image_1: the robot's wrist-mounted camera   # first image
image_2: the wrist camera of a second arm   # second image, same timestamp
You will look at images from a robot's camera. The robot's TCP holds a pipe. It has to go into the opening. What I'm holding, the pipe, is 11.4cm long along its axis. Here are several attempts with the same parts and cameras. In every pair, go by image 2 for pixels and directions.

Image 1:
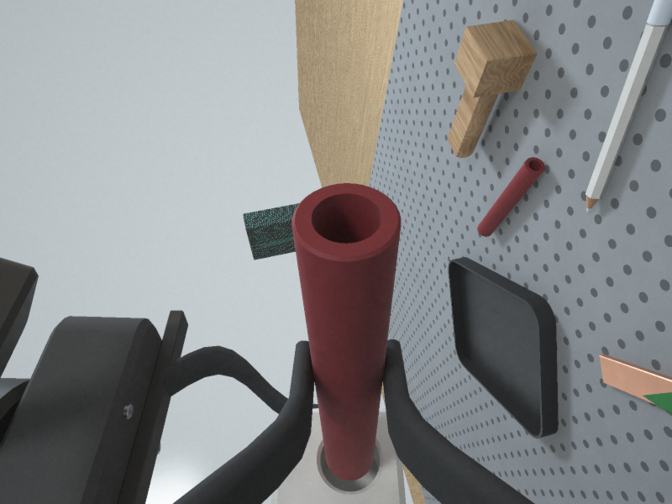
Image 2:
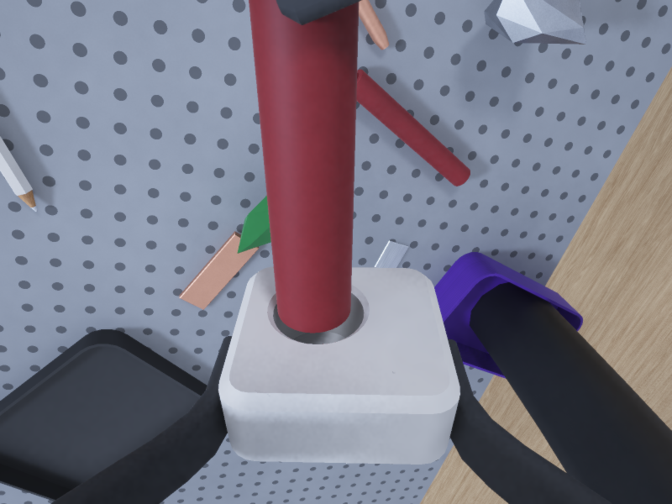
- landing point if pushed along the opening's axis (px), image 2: (314, 307)
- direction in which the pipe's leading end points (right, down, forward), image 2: [0.00, 0.82, 0.57]
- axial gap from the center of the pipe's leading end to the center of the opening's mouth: 0.2 mm

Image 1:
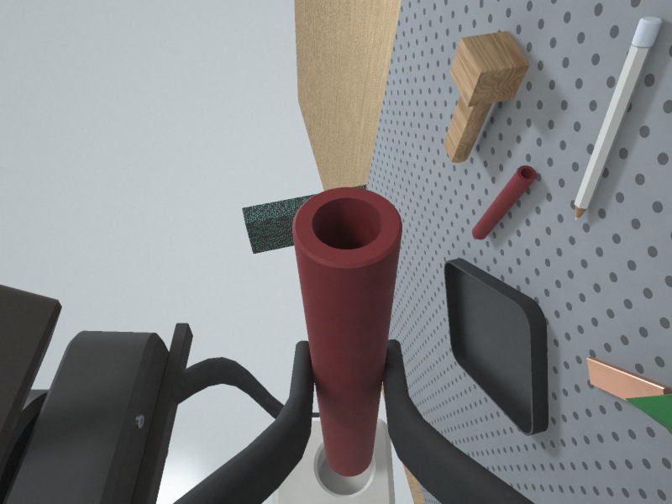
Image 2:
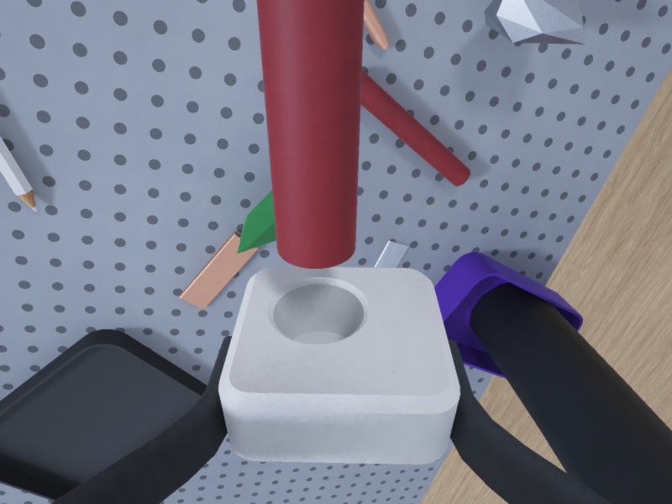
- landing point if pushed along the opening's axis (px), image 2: (317, 302)
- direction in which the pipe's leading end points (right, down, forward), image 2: [0.00, 0.82, 0.57]
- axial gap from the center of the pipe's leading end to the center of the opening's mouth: 15.3 mm
